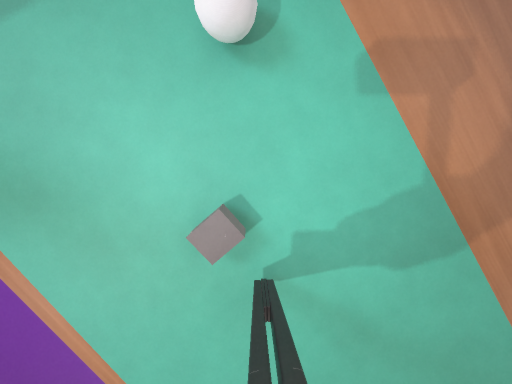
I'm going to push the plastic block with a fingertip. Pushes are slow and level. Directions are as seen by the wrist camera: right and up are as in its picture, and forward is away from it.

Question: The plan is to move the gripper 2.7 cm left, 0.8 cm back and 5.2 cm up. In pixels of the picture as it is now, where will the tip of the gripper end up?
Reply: (231, 227)

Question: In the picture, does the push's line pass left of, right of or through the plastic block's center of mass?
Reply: Right of it

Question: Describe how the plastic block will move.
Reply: It slides, and turns counterclockwise by about 35° (seen from above).
